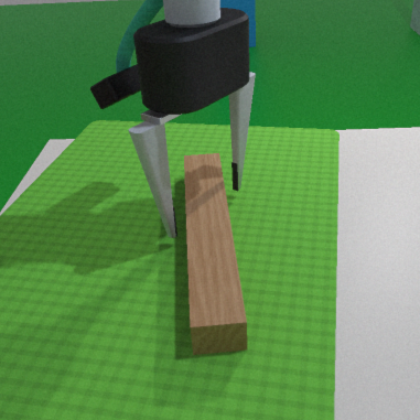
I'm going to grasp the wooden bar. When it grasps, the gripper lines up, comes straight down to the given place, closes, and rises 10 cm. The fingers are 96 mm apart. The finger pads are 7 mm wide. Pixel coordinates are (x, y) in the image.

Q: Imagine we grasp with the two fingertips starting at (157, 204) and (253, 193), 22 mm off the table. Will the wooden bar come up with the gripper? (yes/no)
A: yes
